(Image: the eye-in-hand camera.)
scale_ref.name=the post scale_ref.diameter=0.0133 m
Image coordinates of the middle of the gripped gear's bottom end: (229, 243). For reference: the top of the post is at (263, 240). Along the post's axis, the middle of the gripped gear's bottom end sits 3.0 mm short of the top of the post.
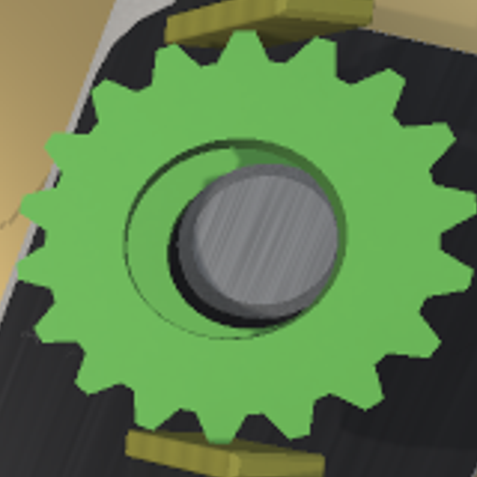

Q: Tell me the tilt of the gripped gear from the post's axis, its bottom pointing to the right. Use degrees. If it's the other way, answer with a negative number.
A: -0.2
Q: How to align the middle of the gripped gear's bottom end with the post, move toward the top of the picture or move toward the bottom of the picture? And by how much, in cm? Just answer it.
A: up, 0.03 cm
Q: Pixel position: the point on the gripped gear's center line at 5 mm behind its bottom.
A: (231, 240)
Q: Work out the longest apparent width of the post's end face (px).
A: 145 px
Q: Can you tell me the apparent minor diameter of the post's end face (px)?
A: 127 px
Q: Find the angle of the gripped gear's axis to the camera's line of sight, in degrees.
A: 2.8 degrees
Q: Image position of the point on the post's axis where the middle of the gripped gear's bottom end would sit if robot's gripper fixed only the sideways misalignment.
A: (264, 238)
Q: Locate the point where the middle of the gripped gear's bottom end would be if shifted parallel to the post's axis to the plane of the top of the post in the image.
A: (228, 244)
